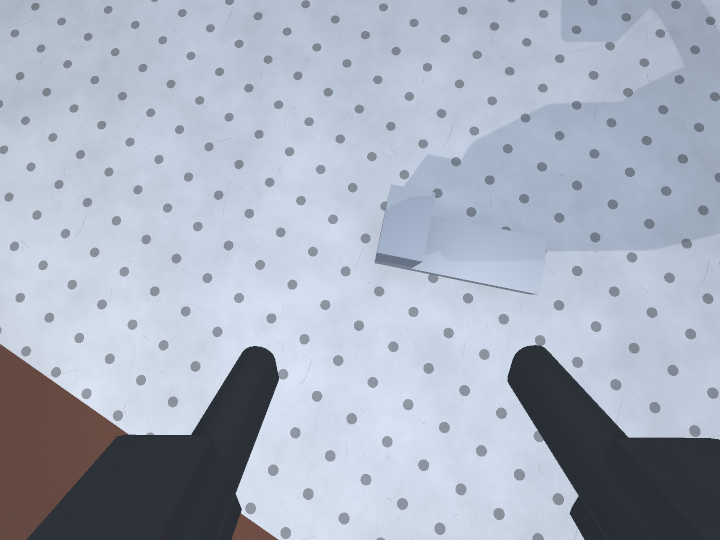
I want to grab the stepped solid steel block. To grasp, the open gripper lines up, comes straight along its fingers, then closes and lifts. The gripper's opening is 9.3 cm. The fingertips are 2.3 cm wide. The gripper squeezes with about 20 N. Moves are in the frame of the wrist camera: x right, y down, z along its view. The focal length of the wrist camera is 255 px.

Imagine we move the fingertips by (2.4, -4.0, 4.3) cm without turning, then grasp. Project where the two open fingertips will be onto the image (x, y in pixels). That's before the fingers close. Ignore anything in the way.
(344, 268) and (507, 266)

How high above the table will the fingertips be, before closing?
5.7 cm

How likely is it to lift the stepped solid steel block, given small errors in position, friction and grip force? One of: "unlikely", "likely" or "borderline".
unlikely

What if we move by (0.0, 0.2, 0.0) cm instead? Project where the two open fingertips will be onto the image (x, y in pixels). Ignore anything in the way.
(277, 371) and (508, 371)

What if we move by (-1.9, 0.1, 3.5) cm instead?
(264, 343) and (435, 342)

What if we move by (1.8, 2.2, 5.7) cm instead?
(334, 366) and (483, 366)

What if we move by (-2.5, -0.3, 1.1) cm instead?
(231, 348) and (437, 348)

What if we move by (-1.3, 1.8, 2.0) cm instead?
(264, 387) and (457, 388)

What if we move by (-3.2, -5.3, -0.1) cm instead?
(199, 234) and (430, 231)

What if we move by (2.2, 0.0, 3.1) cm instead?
(338, 343) and (516, 343)
